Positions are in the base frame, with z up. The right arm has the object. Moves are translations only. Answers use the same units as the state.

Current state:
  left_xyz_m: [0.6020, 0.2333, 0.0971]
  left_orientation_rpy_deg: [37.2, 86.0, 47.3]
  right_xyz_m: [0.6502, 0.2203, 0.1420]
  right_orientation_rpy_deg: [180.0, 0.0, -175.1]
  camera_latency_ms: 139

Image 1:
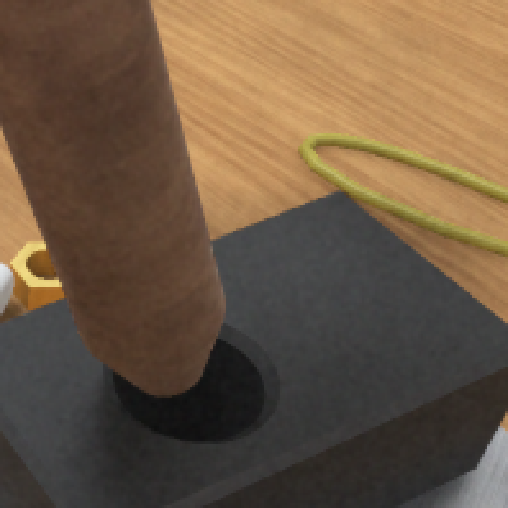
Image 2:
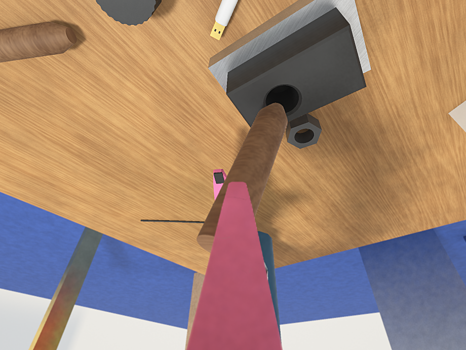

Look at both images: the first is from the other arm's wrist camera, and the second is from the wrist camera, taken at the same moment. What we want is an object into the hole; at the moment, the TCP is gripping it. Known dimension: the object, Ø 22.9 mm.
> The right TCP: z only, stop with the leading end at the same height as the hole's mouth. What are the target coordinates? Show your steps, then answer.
Now at [0.6502, 0.2203, 0.1420]
Move by [0.0000, 0.0000, -0.0052]
x: 0.6502 + 0.0000 = 0.6502
y: 0.2203 + 0.0000 = 0.2203
z: 0.1420 - 0.0052 = 0.1368
=> [0.6502, 0.2203, 0.1368]
